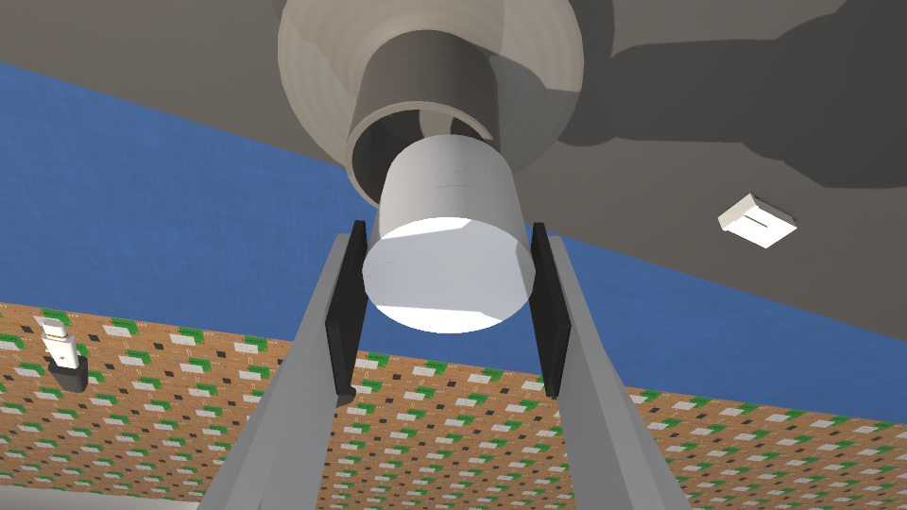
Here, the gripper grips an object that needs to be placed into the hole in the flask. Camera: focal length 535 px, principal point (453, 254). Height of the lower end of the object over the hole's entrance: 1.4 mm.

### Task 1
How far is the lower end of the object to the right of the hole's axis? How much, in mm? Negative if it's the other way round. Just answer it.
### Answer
+7
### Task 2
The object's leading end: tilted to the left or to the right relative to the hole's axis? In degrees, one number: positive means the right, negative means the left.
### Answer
-1
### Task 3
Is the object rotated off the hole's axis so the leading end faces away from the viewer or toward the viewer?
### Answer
Away
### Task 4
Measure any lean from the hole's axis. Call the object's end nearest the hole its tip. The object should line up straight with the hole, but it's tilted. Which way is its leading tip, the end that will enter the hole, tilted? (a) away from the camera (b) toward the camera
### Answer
a
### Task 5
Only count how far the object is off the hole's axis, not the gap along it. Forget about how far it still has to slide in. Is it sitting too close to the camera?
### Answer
No
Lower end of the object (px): (449, 189)
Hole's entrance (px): (423, 169)
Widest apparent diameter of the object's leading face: 128 px
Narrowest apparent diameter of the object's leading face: 100 px
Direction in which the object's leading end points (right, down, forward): [0.00, -0.72, 0.70]
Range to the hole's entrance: 13.2 cm
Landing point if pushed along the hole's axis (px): (450, 185)
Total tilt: 4°
